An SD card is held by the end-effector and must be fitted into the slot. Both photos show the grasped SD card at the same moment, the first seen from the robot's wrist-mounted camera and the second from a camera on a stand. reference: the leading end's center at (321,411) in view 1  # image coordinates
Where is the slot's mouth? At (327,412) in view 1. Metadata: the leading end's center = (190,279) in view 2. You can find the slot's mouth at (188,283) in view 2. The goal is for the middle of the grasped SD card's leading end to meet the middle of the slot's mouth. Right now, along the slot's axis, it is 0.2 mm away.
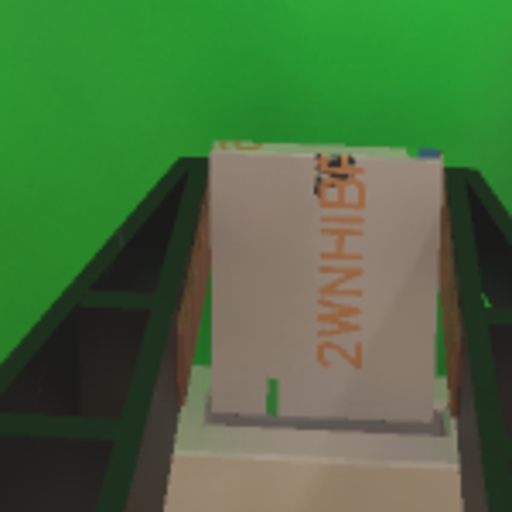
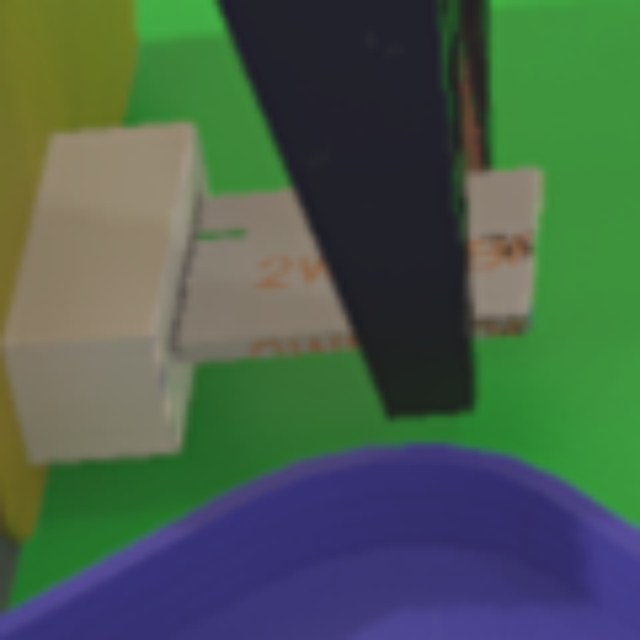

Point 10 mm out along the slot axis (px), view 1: (329,333)
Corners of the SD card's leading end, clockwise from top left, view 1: (213,399), (431,409), (432,424), (211,414)
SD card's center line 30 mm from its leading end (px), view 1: (326,167)
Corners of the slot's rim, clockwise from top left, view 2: (199,190), (205,223), (176,380), (169,347)
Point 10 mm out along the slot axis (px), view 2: (295,275)
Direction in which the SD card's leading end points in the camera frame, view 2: [-0.99, 0.07, 0.14]
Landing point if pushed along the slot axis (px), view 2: (188,279)
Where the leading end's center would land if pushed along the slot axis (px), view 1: (321,413)
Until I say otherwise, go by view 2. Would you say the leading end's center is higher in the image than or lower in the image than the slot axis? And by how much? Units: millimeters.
0 mm
